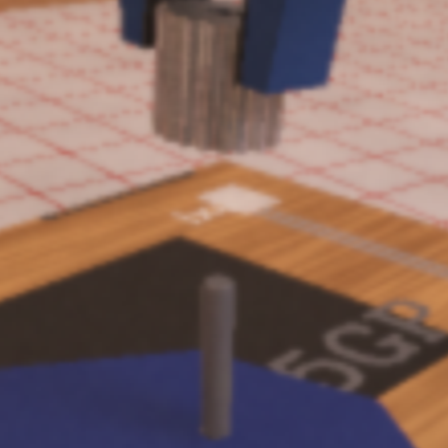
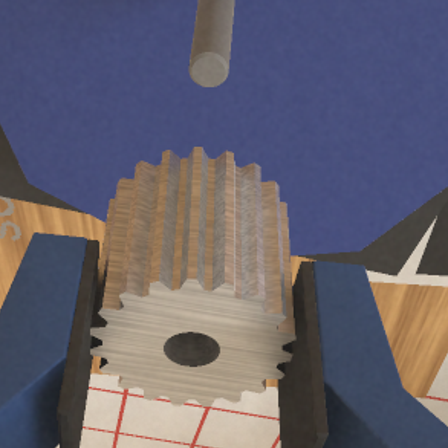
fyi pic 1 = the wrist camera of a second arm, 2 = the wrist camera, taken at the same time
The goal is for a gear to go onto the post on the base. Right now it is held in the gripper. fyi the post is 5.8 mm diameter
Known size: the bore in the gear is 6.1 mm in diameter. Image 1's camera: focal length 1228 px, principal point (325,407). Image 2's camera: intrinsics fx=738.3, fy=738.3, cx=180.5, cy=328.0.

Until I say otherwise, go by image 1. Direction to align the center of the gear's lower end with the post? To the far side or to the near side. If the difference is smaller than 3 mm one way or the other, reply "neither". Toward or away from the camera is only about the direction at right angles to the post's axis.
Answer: neither

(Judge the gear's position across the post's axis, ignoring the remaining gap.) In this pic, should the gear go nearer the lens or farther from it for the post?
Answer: Farther

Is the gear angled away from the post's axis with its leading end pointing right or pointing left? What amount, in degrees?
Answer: Left, 4 deg

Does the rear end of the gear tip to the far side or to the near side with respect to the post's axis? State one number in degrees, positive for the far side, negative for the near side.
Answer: 0

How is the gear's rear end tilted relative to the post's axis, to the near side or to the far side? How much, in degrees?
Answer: 0 deg

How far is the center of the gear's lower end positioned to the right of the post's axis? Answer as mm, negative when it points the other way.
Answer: -0.9

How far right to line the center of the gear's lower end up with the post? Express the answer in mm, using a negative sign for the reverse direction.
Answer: 0.9
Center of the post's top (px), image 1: (218,280)
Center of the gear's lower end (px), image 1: (216,134)
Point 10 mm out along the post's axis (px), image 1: (219,229)
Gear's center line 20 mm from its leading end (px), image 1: (226,14)
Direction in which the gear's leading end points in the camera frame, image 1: [-0.12, 0.87, 0.47]
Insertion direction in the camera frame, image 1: [-0.06, 0.87, 0.48]
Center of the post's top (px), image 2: (208,71)
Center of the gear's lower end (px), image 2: (197,220)
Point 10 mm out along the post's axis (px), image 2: (203,115)
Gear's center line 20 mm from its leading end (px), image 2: (191,347)
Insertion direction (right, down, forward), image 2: [0.09, -0.80, 0.59]
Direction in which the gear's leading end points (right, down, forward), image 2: [0.04, -0.77, 0.63]
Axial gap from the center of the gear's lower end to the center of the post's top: 28.0 mm
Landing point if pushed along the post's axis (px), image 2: (212,84)
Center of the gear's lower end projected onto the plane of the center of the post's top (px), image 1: (213,285)
